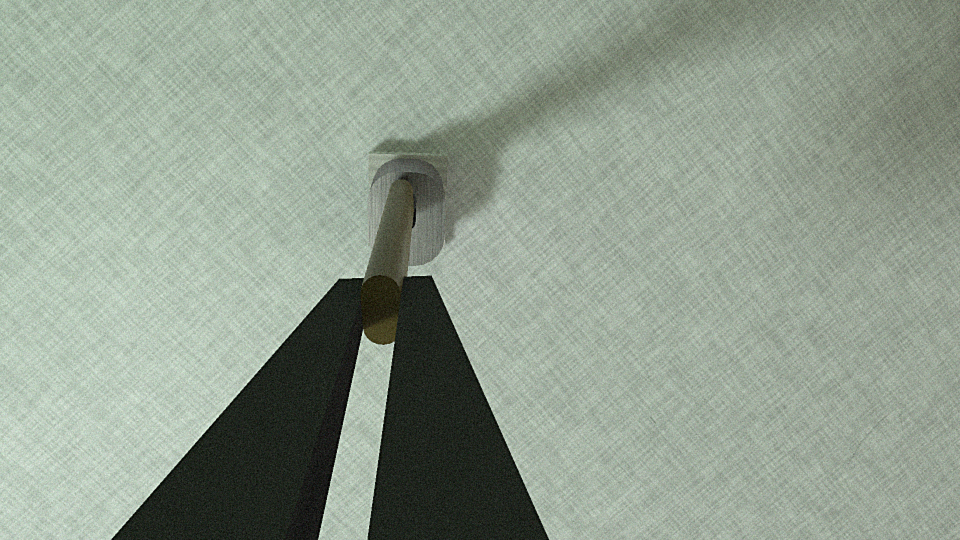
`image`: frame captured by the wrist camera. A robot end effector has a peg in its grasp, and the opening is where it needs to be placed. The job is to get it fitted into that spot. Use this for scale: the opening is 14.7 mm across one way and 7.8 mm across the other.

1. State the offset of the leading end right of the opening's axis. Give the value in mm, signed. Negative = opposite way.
-0.6
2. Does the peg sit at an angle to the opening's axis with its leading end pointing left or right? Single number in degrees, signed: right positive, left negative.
1
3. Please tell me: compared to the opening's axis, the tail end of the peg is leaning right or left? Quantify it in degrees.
1 degree left
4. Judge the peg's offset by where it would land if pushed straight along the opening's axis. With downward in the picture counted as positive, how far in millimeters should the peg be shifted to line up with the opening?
+4.2 mm
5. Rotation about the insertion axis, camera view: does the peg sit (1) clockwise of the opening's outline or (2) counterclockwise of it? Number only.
2
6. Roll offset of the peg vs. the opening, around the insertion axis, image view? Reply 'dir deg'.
ccw 4
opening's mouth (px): (404, 210)
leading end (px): (401, 201)
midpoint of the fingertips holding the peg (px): (386, 285)
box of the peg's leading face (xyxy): [389, 179, 413, 222]
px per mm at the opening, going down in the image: 2.9
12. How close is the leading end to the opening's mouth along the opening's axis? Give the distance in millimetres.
Unclear from nearly end-on: probably 0 to 22 mm. A side view would help.
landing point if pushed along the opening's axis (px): (402, 198)
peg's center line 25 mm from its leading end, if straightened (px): (400, 220)
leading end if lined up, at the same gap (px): (404, 213)
